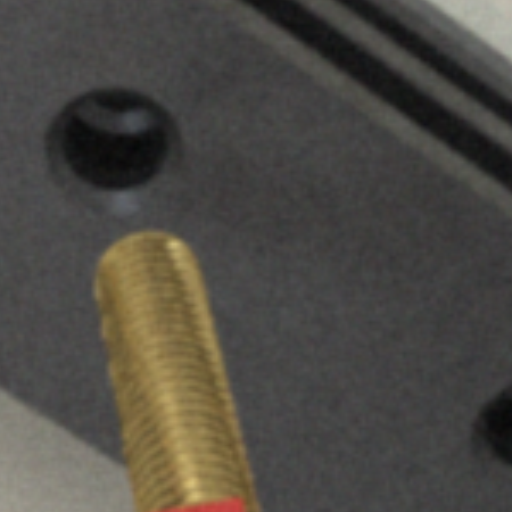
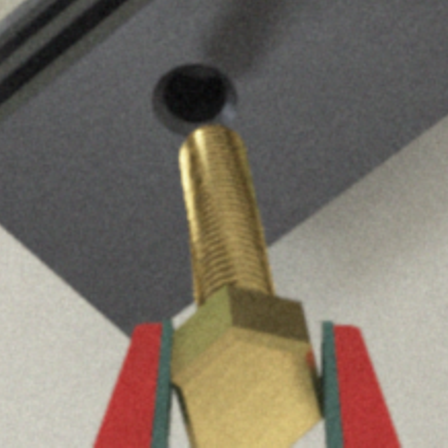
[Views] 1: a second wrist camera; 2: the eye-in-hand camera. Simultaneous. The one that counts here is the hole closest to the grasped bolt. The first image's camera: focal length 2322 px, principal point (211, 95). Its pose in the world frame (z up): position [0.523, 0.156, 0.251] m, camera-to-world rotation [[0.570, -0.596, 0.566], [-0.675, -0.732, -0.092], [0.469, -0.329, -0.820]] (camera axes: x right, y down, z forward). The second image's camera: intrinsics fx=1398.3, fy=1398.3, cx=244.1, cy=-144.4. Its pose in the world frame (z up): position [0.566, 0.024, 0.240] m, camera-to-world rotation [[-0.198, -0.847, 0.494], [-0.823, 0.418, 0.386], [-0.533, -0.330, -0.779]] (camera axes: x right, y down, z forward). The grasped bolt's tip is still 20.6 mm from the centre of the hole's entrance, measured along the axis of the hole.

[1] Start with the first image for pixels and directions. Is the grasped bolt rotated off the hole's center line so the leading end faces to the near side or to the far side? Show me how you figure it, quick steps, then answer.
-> Leading end at (147, 274)
30 mm back along its center line: (187, 467)
If it were straight, that would be at (133, 448)
The difference has a component of 16.2 px to the far side
At about 10.39 px/mm, that's 16.2 / 10.39 = 1.6 mm
Its tail end leans asin(1.6 / 30) = 3° that way, so its leading end points to the near side
So: near side
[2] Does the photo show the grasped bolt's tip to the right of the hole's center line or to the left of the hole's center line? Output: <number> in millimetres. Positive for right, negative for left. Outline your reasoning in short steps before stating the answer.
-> Leading end at (147, 274), hole at (114, 151)
Gap along the axis ≈ 20.6 mm
Pushed straight in, it lands at (154, 178)
Its miss has a component of 43.0 px right
Scale that way ≈ 9.88 px/mm
Offset = 43.0 / 9.88 = 4.4 mm
So: 4.4
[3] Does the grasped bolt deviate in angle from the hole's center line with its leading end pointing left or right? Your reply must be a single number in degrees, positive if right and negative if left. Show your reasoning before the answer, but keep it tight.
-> Leading end at (147, 274)
30 mm back along its center line: (187, 467)
If it were straight, that would be at (133, 448)
The difference has a component of 55.6 px right
At about 12.21 px/mm, that's 55.6 / 12.21 = 4.6 mm
Its tail end leans asin(4.6 / 30) = 9° that way, so its leading end points left
So: -9
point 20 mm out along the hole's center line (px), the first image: (103, 243)
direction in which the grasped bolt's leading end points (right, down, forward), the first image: [-0.13, -0.46, 0.88]
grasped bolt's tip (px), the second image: (213, 153)
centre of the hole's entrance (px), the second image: (194, 101)
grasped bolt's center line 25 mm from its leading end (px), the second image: (226, 236)
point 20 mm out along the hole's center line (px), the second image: (189, 170)
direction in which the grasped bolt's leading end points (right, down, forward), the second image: [-0.09, -0.23, 0.97]
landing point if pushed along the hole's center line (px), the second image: (216, 83)
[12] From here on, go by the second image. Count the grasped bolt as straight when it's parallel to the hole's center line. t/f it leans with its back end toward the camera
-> true
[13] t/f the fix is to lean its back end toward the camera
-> false
